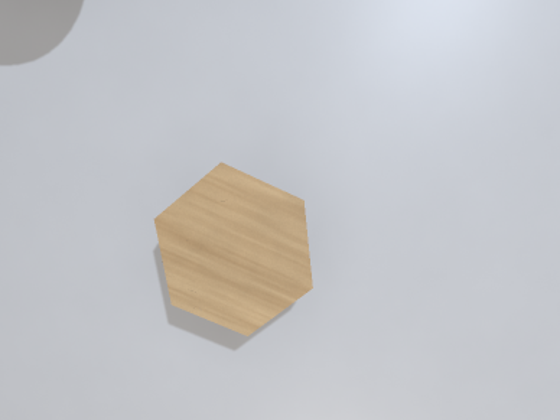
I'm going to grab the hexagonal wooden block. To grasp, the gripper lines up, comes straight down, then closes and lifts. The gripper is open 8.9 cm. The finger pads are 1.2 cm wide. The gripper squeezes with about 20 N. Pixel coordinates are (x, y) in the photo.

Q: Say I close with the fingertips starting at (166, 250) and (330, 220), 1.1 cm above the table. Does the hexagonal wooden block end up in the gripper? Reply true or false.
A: true
